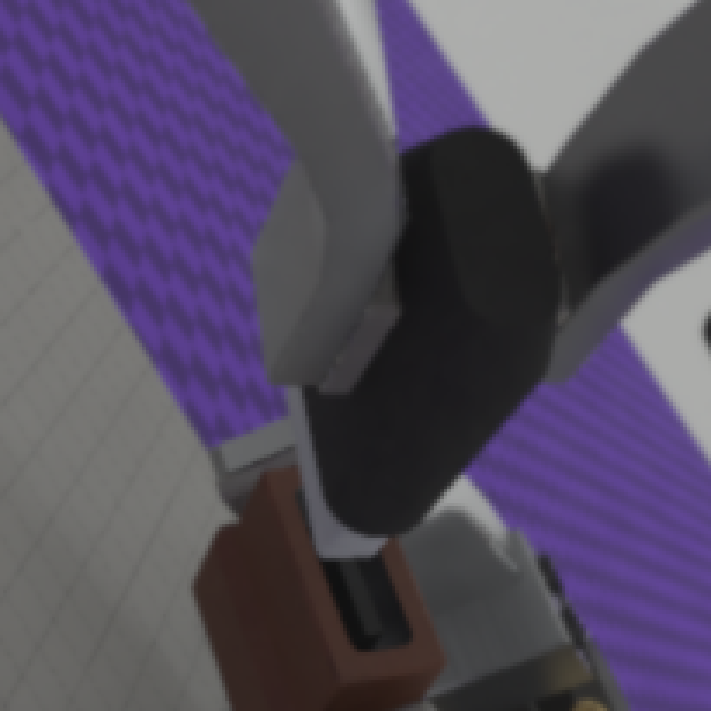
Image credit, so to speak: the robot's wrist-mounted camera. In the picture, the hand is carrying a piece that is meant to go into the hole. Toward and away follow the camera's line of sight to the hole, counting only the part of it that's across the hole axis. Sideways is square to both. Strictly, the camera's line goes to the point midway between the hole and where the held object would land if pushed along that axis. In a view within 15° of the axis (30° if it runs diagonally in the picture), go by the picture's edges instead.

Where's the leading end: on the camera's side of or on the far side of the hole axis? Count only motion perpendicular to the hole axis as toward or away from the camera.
far side
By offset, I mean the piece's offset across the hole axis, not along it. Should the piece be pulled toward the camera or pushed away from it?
pulled
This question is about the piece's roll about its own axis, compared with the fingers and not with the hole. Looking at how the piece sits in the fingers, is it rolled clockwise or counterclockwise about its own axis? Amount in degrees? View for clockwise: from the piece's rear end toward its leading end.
counterclockwise, 3°
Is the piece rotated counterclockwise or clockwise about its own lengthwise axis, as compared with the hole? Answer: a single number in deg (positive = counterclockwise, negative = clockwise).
-6
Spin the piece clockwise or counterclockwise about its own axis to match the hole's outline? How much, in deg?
counterclockwise, 6°
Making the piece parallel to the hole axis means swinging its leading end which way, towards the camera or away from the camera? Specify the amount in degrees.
towards, 10°
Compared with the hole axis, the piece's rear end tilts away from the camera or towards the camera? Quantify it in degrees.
towards, 10°
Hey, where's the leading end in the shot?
(329, 468)
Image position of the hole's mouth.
(352, 563)
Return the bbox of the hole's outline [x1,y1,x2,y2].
[290, 478, 417, 655]
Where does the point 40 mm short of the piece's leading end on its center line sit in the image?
(475, 252)
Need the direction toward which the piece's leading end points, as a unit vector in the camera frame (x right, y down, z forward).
[-0.02, 0.45, 0.89]
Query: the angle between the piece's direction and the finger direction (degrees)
0°
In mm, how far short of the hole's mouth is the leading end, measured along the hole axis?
9.5 mm
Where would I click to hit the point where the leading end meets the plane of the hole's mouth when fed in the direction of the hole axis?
(300, 524)
